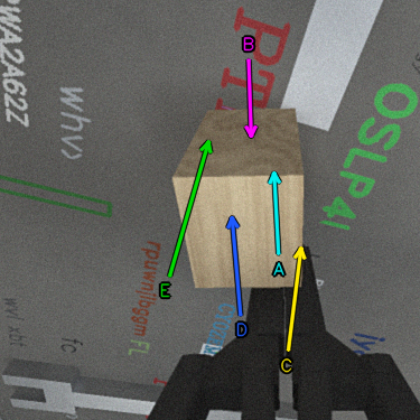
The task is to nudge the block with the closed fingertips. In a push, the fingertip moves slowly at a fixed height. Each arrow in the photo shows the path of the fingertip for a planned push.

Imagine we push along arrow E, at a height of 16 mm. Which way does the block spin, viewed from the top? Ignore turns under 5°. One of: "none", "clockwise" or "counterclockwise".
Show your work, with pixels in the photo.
The push goes from (169, 275) to (208, 142).
In the photo, it goes mostly up.
The center of mass is at (250, 189). Projected to the push's height, it's at (251, 180).
The push's line passes left of the center of mass.
Pushing up, left of the center of mass, turns it clockwise.
Answer: clockwise
